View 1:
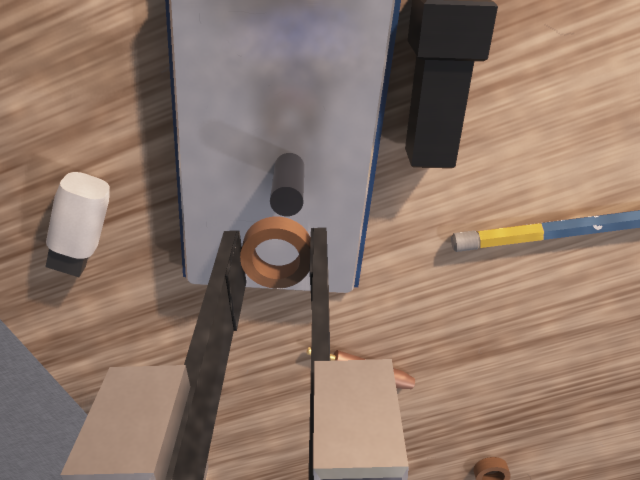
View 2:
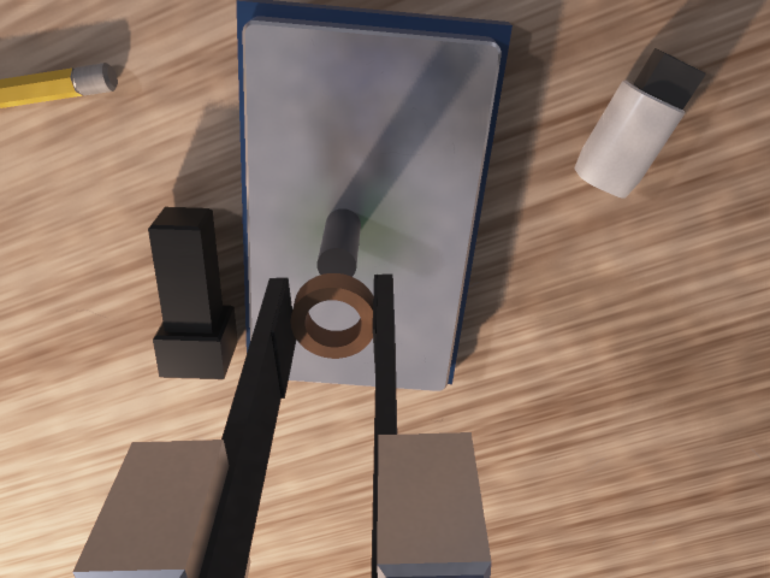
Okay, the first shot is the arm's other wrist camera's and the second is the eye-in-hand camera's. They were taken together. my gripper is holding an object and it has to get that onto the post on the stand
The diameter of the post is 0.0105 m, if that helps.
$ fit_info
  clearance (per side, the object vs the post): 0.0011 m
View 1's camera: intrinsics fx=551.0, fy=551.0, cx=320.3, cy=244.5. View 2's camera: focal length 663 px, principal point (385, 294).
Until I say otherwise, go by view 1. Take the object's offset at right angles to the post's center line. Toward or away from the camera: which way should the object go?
Toward the camera
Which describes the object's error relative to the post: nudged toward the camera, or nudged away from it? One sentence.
It's nudged away from the camera.
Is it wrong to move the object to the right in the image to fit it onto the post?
No
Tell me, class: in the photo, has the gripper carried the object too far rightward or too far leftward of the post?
It has carried it too far leftward.
